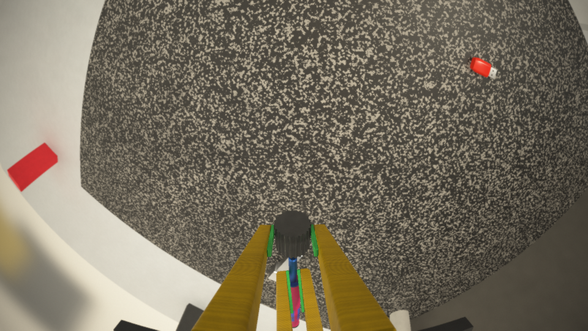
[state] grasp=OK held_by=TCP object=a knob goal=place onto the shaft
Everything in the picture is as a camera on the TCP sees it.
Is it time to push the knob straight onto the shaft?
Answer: Yes. It's lined up and straight, so push it straight on.
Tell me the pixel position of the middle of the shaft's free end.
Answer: (292, 257)
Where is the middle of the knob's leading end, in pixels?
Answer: (292, 244)
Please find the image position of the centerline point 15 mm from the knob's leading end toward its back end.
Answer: (292, 228)
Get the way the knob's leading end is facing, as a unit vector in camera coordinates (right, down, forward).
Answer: [0.00, 0.84, 0.55]
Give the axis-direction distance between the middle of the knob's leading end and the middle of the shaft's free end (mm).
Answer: 14 mm
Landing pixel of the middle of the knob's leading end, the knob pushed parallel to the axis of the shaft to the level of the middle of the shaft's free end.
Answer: (292, 257)
